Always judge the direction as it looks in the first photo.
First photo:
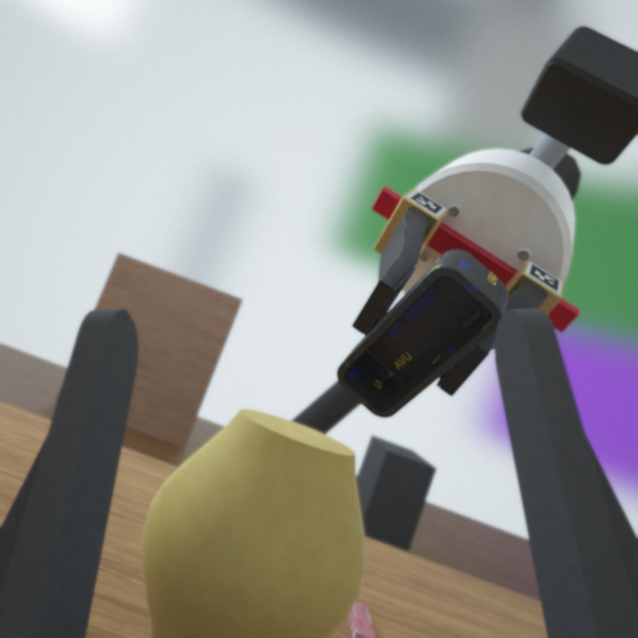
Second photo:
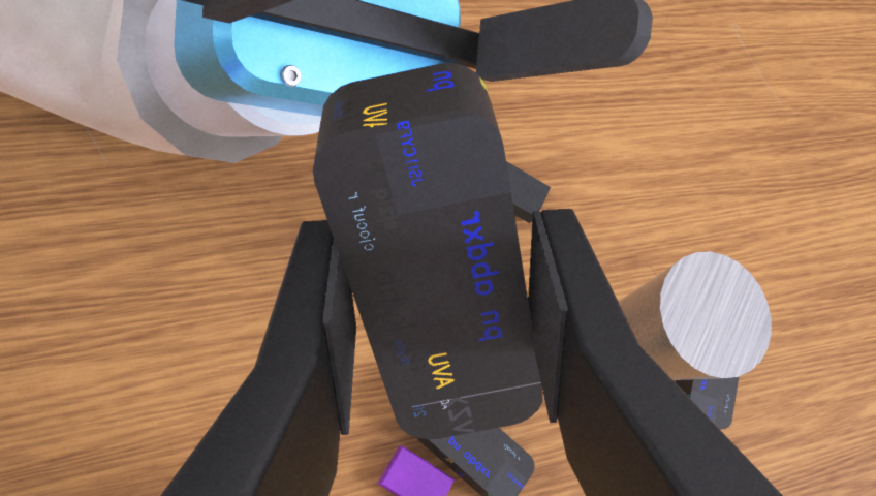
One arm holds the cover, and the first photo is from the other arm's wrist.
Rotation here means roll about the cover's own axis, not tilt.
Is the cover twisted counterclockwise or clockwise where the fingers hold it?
clockwise
